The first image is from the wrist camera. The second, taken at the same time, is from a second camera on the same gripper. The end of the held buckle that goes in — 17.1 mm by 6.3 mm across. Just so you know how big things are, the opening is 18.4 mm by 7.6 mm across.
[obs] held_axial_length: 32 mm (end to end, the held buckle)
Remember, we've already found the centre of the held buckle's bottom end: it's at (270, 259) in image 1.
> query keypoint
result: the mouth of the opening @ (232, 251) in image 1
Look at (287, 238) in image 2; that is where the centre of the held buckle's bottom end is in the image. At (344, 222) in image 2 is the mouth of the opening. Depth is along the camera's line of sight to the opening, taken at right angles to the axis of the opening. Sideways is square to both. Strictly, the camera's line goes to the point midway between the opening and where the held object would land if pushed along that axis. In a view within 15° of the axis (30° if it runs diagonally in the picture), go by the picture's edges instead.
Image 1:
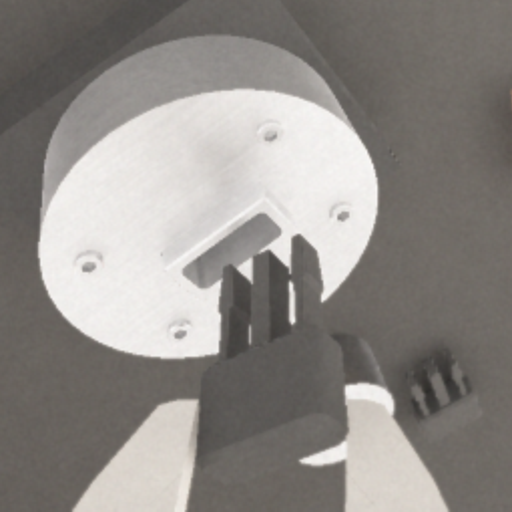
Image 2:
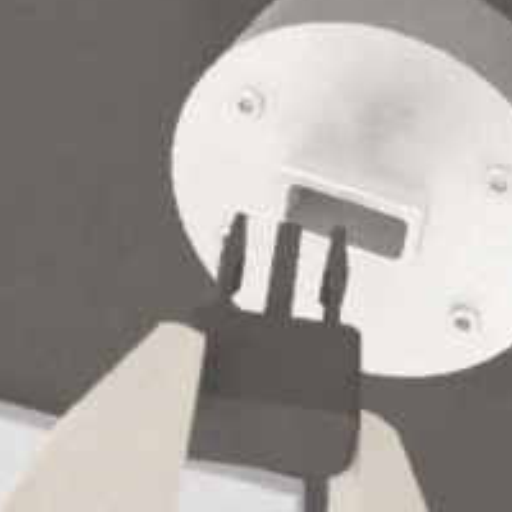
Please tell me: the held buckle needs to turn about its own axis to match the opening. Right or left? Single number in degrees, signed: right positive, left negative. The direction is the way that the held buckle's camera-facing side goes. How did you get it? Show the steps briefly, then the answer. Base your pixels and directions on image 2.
Across its tip, its midline runs from (233, 230) to (342, 245)
Matched to the opening, that would run from (233, 230) to (342, 245)
So it's rolled about 0°
Answer: 0
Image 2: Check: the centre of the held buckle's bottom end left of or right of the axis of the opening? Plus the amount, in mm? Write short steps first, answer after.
Tip at (287, 238), opening at (344, 222)
Gap along the axis ≈ 7.1 mm
Pushed straight in, it lands at (305, 207)
Its miss has a component of 41.9 px left
Scale that way ≈ 6.87 px/mm
Offset = 41.9 / 6.87 = 6.1 mm
Answer: 6.1 mm left
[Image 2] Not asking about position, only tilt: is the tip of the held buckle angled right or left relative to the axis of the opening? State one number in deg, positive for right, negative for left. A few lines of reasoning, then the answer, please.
Tip at (287, 238)
30 mm back along its center line: (261, 429)
If it were straight, that would be at (189, 413)
The difference has a component of 71.0 px right
At about 9.21 px/mm, that's 71.0 / 9.21 = 7.7 mm
Its back end leans asin(7.7 / 30) = 15° that way, so its tip points left
Answer: -15
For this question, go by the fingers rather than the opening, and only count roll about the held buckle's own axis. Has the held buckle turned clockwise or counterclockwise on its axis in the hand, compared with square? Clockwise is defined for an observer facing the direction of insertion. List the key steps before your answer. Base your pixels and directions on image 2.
Across its tip, its midline runs from (233, 230) to (342, 245)
Square in the fingers, that would run from (242, 210) to (331, 265)
So it's rolled about 28° counterclockwise
Answer: counterclockwise
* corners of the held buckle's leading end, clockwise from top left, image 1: (222, 267), (299, 232), (318, 252), (243, 285)
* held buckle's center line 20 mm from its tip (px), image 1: (271, 372)
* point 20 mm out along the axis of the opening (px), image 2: (296, 321)
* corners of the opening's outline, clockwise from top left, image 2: (289, 181), (409, 220), (400, 262), (282, 223)
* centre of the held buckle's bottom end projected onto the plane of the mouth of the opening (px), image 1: (261, 232)
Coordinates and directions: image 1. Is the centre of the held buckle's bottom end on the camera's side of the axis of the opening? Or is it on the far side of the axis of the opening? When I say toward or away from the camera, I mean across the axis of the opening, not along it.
camera's side
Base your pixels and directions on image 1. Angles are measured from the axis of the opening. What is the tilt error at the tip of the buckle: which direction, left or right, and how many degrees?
Right, 14°
